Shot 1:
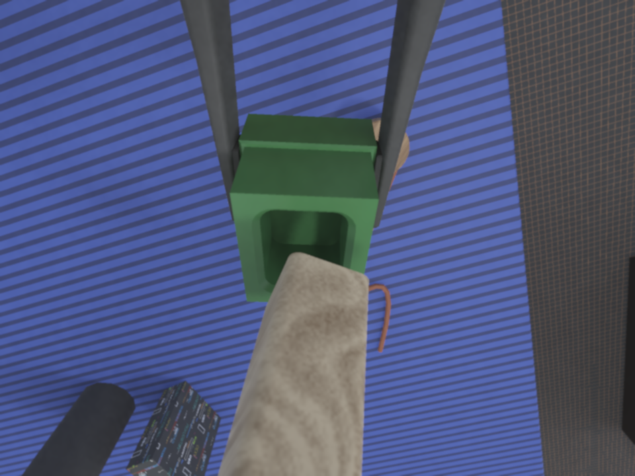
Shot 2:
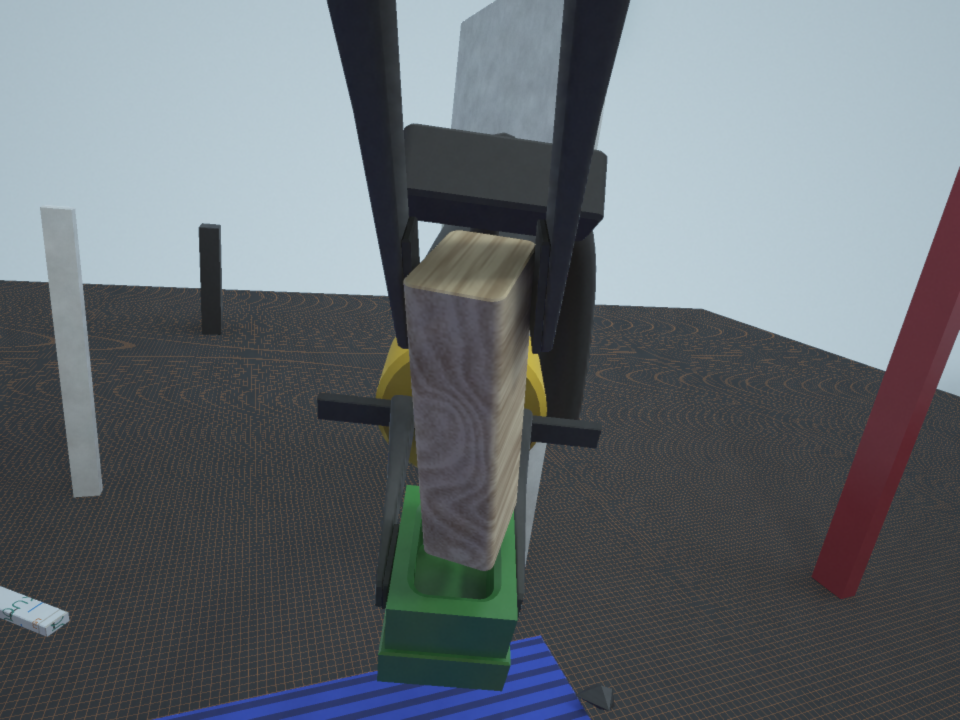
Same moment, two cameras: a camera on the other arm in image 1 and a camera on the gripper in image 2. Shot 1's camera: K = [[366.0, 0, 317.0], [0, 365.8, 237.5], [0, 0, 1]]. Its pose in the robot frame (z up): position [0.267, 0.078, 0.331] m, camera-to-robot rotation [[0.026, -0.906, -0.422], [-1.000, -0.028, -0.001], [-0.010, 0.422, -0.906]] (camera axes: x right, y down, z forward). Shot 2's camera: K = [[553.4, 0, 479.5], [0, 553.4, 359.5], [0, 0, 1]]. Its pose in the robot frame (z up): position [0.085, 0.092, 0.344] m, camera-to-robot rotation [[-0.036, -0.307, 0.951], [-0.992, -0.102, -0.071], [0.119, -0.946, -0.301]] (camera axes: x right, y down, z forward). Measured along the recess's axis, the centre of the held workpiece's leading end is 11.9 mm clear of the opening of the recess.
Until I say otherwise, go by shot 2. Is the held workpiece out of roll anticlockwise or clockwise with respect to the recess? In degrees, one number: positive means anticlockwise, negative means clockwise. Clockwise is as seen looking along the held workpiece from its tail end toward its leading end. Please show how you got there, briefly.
Across its leading end, its midline runs from (439, 513) to (505, 533)
Matched to the recess, that would run from (437, 522) to (507, 524)
So it's rolled about 18° clockwise
Final answer: -18
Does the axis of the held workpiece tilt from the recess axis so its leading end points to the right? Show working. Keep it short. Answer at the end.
Leading end at (472, 523)
50 mm back along its center line: (473, 381)
If it were straight, that would be at (498, 383)
The difference has a component of 25.0 px to the left
At about 4.47 px/mm, that's 25.0 / 4.47 = 5.6 mm
Its tail end leans asin(5.6 / 50) = 6° that way, so its leading end points to the right
Final answer: yes
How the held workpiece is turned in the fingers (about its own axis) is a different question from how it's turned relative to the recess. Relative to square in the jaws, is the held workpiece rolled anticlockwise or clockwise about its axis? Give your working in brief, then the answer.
Across its leading end, its midline runs from (439, 513) to (505, 533)
Square in the fingers, that would run from (437, 522) to (507, 524)
So it's rolled about 18° clockwise
Final answer: clockwise
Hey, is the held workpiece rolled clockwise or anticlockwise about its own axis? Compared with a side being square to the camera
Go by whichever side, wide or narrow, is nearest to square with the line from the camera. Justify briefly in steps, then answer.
Across its leading end, its midline runs from (439, 513) to (505, 533)
Square to the camera, that would run from (437, 523) to (507, 523)
So it's rolled about 19° clockwise
Final answer: clockwise
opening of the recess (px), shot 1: (303, 257)
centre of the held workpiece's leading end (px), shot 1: (313, 294)
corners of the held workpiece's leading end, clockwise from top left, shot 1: (292, 248), (372, 276), (330, 332), (263, 310)
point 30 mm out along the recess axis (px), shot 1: (296, 361)
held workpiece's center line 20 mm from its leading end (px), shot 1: (300, 370)
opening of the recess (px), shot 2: (456, 545)
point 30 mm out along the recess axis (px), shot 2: (468, 476)
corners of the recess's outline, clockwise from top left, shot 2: (423, 501), (495, 508), (495, 597), (411, 589)
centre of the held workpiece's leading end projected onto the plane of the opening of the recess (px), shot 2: (467, 549)
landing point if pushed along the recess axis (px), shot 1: (314, 259)
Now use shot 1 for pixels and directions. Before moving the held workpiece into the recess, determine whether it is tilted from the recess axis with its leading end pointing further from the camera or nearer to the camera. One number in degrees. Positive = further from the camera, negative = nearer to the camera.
0
